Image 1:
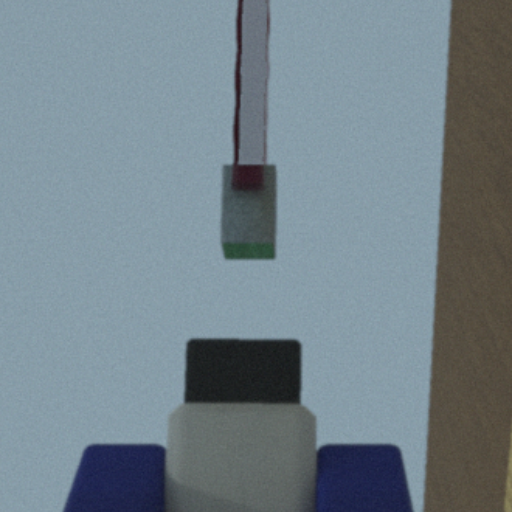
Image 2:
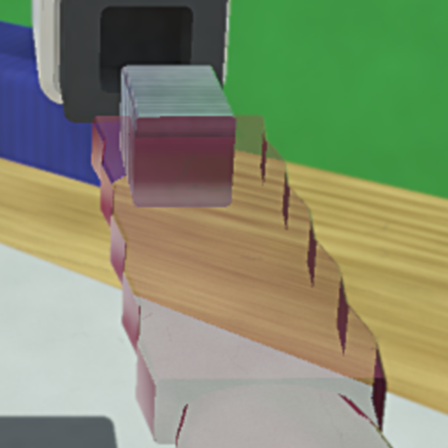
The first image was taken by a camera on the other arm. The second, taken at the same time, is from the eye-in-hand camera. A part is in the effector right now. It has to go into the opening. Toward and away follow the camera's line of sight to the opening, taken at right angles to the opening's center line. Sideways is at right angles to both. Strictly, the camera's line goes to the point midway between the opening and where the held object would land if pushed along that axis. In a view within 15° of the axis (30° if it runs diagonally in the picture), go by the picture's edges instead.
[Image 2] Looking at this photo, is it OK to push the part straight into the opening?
Yes. It's lined up and straight, so slide it straight in.
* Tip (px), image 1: x=248, y=251
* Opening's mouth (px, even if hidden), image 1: x=246, y=351
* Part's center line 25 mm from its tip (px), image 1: x=253, y=41
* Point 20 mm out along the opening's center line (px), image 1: x=250, y=173
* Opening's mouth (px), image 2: x=145, y=49
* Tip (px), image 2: x=165, y=106
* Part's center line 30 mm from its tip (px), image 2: x=252, y=362
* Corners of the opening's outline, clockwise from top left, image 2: x=100, y=6, x=193, y=5, x=189, y=92, x=98, y=92
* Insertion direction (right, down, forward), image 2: [0.00, -0.34, 0.94]
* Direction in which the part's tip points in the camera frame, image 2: [0.00, -0.34, 0.94]
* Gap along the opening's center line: 11.0 mm
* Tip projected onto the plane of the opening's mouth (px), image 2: x=145, y=49
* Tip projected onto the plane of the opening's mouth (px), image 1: x=246, y=351
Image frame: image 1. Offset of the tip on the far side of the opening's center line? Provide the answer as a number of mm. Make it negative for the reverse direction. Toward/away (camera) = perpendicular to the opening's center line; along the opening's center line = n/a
0.0
